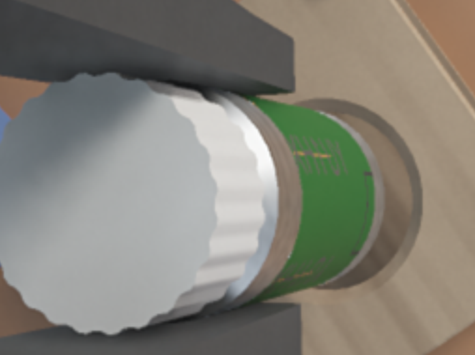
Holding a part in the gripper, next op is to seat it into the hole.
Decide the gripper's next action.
It's lined up and straight, so push it straight in.
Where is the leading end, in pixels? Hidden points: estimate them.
(302, 198)
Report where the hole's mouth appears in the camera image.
(321, 201)
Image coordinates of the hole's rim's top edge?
(319, 111)
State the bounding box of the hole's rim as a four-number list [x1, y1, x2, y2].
[238, 111, 409, 291]
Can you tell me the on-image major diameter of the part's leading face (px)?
149
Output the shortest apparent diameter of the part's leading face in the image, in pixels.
140
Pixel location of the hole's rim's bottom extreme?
(324, 291)
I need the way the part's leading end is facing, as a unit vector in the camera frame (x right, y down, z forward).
[0.28, -0.02, 0.96]
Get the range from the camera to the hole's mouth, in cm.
16.7 cm
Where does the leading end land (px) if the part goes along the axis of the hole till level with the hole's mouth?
(319, 197)
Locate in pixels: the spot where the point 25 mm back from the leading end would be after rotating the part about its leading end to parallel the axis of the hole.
(237, 199)
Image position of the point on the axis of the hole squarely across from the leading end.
(304, 202)
